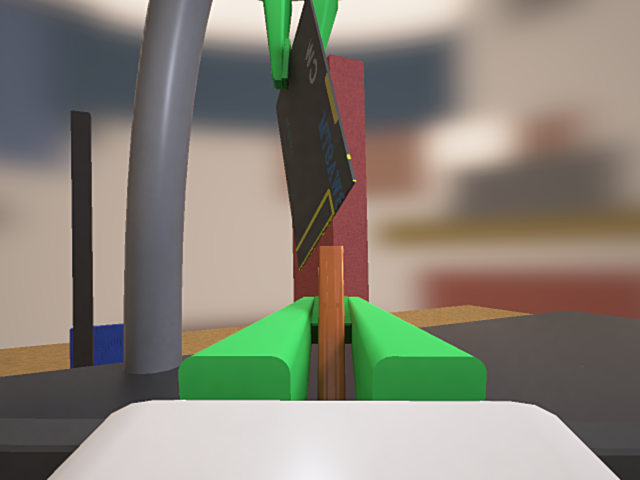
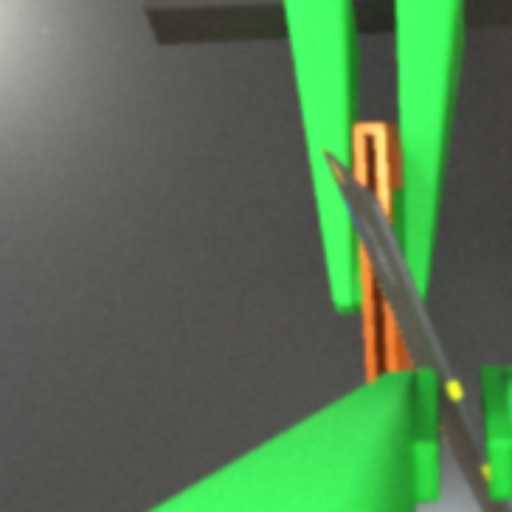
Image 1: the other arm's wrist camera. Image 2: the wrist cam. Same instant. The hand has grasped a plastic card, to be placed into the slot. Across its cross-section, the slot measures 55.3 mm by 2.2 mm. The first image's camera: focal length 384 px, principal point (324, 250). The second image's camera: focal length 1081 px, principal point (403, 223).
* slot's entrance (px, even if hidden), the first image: (331, 283)
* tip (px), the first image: (322, 234)
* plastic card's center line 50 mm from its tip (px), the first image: (301, 119)
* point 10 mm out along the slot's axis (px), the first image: (331, 253)
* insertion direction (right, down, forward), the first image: [0.00, 0.93, -0.38]
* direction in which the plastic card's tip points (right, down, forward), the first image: [0.16, 0.88, -0.44]
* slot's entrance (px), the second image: (377, 282)
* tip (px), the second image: (386, 295)
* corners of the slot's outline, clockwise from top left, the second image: (363, 134), (375, 133), (390, 428), (378, 429)
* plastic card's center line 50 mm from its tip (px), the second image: (430, 370)
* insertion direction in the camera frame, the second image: [0.04, -0.06, 1.00]
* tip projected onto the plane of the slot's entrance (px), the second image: (391, 284)
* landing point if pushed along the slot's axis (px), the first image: (322, 284)
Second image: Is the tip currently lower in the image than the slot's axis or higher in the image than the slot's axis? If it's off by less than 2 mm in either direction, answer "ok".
ok
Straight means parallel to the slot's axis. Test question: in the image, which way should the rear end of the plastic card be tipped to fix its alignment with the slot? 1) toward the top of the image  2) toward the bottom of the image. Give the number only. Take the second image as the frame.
1
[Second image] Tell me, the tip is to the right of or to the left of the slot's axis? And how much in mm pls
right, 3 mm
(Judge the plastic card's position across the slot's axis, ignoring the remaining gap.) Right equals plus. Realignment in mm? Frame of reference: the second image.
-3 mm
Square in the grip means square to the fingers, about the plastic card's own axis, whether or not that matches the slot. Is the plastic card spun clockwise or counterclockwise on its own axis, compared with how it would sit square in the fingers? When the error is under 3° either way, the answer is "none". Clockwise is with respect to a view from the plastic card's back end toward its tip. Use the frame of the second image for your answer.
counterclockwise
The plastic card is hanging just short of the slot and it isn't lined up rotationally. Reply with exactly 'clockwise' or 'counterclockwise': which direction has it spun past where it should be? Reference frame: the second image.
counterclockwise
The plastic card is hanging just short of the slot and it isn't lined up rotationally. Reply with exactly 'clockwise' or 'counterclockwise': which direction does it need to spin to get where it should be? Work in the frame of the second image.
clockwise
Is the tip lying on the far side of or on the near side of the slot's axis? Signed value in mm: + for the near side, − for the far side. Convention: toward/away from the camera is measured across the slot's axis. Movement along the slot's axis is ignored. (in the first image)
0
